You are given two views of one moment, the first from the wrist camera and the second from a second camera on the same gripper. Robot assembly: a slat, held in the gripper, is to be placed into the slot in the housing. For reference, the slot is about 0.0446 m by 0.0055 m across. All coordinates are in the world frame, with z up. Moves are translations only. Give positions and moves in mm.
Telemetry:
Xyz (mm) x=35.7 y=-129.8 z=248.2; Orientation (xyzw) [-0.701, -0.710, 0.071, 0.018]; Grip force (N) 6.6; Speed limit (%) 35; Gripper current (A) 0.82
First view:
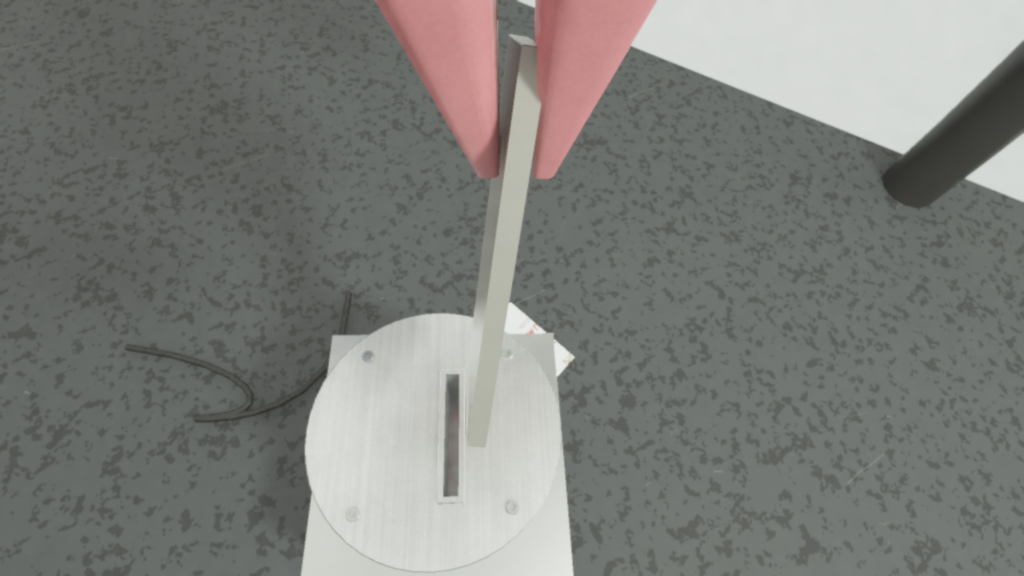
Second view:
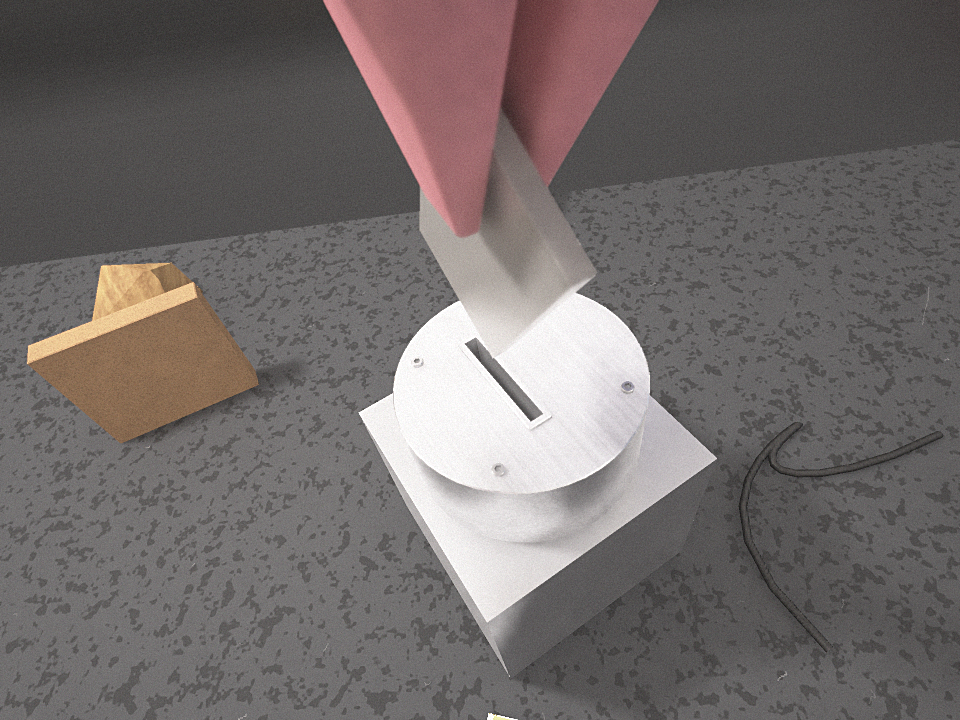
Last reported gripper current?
0.82 A
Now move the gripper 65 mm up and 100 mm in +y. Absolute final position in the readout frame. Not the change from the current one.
x=35.7 y=-29.8 z=313.2
